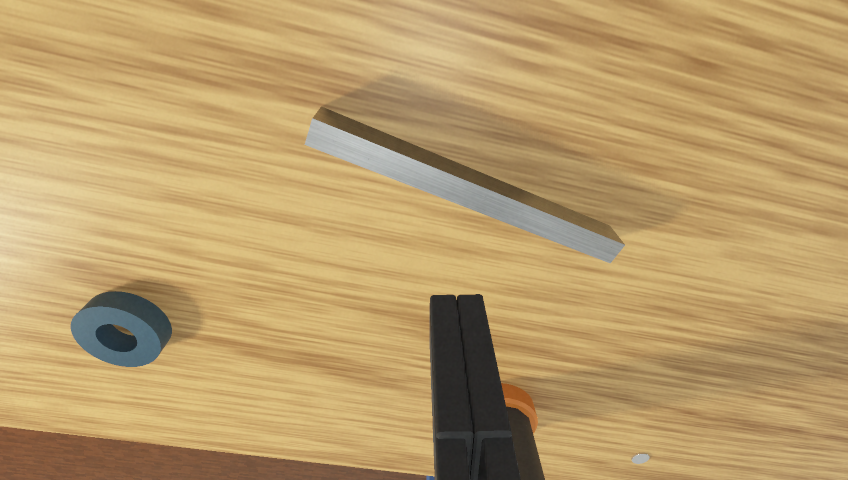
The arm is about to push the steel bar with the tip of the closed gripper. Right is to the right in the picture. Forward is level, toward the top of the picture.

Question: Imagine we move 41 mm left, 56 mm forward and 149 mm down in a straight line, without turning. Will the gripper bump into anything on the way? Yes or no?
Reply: No
